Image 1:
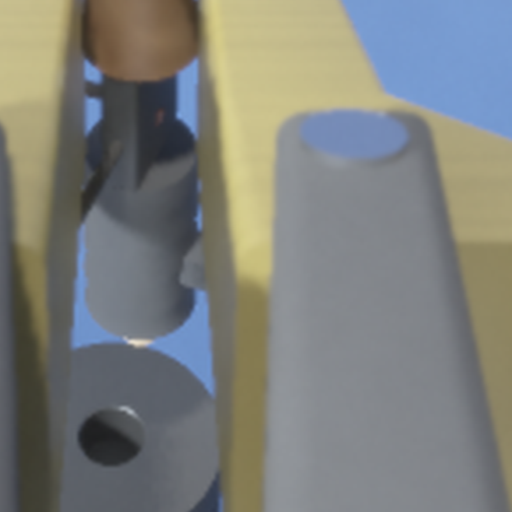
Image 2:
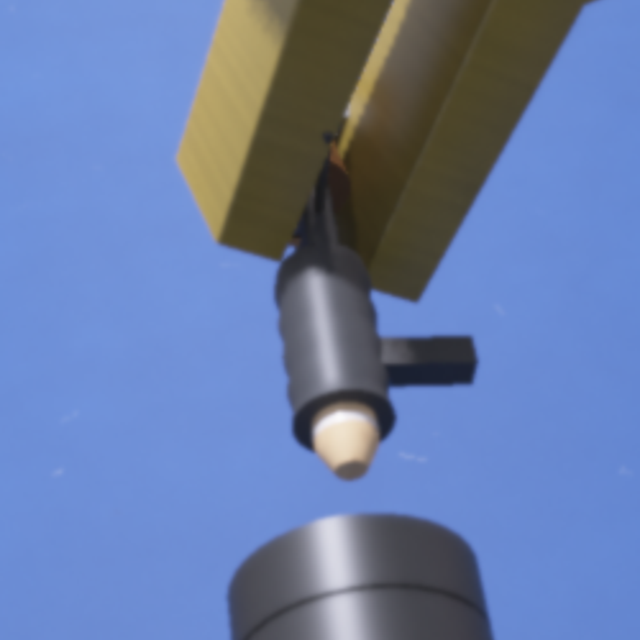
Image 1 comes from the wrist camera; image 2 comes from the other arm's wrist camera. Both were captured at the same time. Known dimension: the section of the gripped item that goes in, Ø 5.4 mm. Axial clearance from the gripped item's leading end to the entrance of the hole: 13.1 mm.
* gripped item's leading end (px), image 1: (140,331)
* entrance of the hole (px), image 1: (111,435)
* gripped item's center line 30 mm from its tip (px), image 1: (140,73)
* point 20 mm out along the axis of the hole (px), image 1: (108,294)
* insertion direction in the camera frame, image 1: [0.00, 0.77, 0.64]
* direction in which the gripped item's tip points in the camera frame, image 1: [0.00, 0.77, 0.64]
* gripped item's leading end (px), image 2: (351,470)
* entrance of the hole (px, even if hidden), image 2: (353,588)
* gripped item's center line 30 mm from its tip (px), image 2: (311,217)
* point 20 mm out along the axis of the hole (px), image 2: (323,388)
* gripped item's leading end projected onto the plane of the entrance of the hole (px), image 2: (372,603)
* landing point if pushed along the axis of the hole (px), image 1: (140,420)

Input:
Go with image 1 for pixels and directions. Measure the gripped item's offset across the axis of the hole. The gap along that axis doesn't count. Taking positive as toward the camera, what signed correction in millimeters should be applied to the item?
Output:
+1.5 mm

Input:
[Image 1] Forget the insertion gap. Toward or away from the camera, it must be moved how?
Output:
Toward the camera

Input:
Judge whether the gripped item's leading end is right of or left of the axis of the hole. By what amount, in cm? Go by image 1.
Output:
right, 0.25 cm

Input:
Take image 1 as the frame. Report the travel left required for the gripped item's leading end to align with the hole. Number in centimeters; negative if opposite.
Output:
0.25

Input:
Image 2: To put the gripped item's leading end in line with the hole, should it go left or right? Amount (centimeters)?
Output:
left, 0.12 cm

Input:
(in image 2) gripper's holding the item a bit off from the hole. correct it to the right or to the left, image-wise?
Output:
to the left
